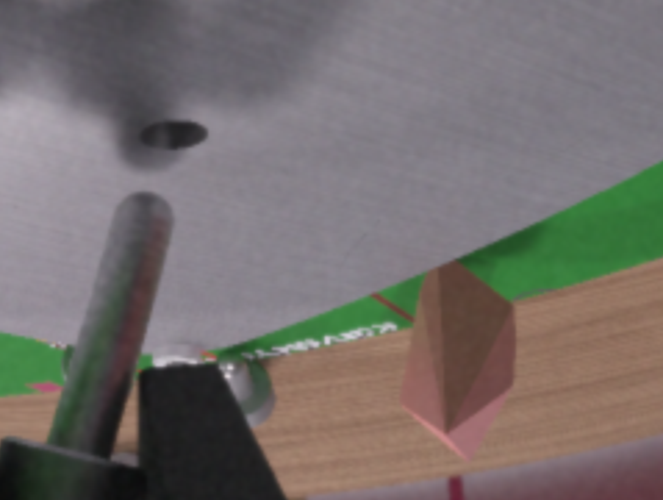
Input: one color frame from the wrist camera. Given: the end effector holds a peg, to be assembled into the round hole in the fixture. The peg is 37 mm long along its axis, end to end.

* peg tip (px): [151, 193]
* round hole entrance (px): [173, 135]
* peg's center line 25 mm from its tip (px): [75, 460]
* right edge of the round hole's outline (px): [208, 133]
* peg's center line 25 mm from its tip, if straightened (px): [156, 465]
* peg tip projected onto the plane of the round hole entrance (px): [150, 171]
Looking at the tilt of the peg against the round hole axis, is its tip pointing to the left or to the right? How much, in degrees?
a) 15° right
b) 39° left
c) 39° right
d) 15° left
a
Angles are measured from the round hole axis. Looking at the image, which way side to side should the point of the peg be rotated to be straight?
Left
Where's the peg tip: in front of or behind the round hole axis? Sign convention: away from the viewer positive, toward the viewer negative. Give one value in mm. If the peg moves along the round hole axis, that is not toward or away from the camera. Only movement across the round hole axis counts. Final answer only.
8
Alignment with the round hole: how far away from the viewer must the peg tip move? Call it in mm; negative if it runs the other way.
-8
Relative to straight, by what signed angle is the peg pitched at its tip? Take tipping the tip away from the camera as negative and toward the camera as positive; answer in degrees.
+7°
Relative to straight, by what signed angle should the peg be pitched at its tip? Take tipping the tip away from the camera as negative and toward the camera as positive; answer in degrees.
-7°
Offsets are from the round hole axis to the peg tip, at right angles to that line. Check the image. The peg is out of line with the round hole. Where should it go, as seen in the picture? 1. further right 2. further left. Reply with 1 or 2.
1
